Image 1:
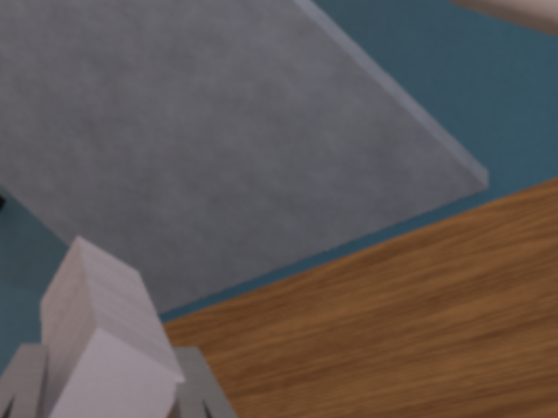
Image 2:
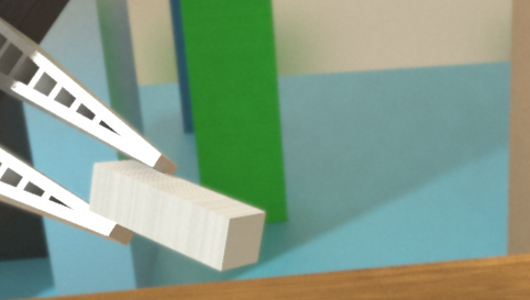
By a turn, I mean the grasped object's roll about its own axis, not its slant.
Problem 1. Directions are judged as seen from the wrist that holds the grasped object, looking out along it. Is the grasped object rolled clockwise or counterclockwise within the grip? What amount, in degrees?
clockwise, 29°
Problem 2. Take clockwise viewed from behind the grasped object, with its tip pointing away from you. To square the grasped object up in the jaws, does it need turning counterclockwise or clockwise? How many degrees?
counterclockwise, 29°
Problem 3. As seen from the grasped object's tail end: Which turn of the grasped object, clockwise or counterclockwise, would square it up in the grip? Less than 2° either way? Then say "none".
counterclockwise
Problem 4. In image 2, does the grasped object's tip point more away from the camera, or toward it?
toward
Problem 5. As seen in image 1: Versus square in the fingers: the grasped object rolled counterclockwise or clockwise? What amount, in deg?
clockwise, 29°
